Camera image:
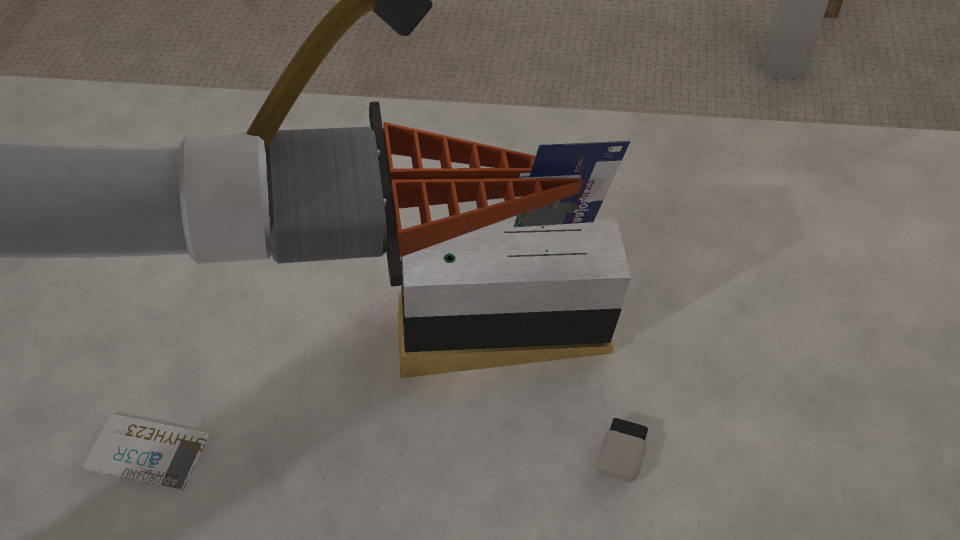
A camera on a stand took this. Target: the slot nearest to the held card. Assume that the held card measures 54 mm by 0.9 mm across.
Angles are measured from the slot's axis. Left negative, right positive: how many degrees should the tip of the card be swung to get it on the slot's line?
5.8°
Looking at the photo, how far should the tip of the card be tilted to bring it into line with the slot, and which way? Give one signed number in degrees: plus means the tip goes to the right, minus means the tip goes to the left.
5.8°
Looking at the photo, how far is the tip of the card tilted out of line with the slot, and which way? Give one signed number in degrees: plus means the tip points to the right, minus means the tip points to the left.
-5.8°
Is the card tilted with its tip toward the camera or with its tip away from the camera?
It's tilted 6.5° with its tip away from the camera.
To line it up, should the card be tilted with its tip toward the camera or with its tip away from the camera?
Tilt it 6.5° with its tip toward the camera.
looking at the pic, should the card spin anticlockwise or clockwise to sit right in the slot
clockwise
